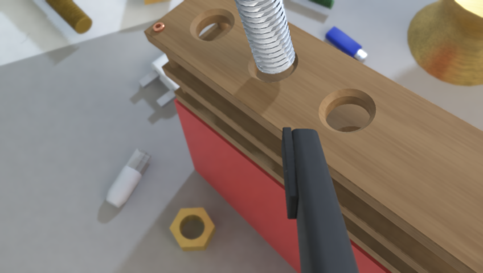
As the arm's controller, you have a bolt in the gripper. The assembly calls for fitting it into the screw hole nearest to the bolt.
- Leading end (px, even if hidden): (275, 59)
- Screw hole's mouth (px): (272, 63)
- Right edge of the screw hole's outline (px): (292, 58)
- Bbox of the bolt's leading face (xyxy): [257, 45, 293, 73]
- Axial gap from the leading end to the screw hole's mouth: 6.3 mm
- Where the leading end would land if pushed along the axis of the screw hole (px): (277, 70)

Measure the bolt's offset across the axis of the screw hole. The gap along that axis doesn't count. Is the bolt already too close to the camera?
Yes

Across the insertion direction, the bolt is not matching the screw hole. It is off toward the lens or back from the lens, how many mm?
Toward the lens, 4.4 mm.

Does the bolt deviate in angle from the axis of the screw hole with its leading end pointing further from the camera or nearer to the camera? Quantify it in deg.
0.8° nearer

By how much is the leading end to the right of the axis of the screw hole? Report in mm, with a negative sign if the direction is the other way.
1.3

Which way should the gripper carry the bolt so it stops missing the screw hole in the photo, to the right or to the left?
It should carry it to the left.
